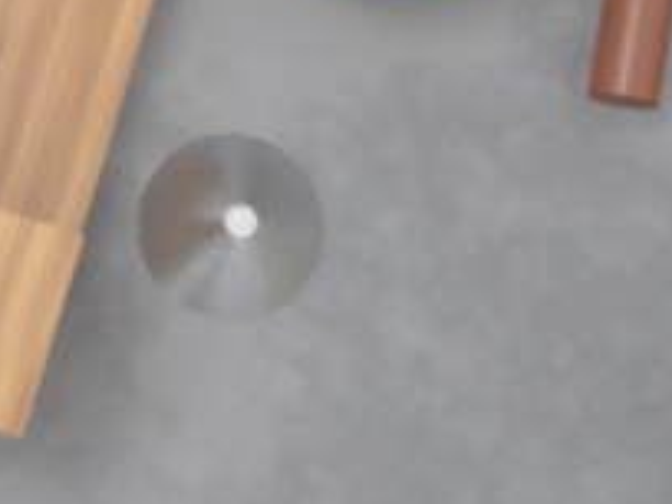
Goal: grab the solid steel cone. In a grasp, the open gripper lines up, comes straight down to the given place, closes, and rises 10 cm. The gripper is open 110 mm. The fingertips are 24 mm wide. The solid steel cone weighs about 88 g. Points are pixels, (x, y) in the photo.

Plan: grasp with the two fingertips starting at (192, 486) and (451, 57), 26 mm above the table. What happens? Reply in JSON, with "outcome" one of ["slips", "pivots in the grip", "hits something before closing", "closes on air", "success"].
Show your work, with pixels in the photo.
Way in: clear.
Between the pads: nothing. They close 12 mm short of it.
Answer: {"outcome": "closes on air"}
